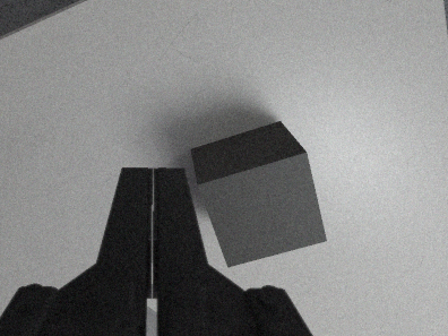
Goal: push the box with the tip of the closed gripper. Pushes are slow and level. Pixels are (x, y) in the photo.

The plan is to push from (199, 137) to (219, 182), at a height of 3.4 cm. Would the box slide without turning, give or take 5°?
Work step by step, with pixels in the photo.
In the photo, it goes mostly down.
The center of mass is at (254, 192). Projected to the push's height, it's at (258, 200).
The push's line passes left of the center of mass.
Pushing down, left of the center of mass, turns it counterclockwise.
Answer: No
